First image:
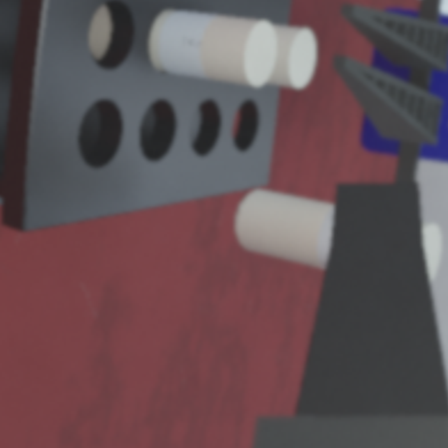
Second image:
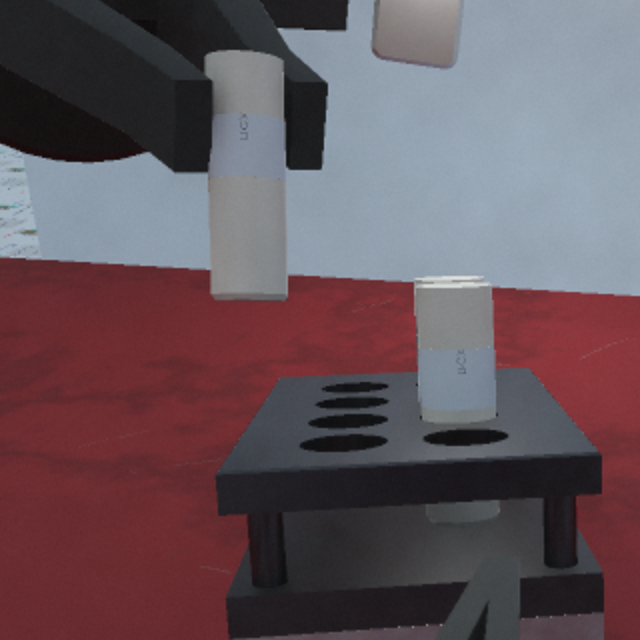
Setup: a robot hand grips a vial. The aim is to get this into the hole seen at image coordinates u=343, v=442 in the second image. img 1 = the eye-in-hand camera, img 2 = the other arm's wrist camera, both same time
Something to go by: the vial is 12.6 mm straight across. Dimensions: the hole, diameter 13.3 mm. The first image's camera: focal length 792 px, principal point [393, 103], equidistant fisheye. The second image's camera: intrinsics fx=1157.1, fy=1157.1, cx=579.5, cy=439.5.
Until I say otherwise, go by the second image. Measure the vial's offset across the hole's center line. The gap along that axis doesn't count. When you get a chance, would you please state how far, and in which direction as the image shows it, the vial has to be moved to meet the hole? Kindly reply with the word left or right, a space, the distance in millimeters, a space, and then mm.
right 13.0 mm
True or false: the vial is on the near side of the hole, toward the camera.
False
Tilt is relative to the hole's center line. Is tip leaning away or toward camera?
toward
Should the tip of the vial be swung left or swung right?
It should be swung right.
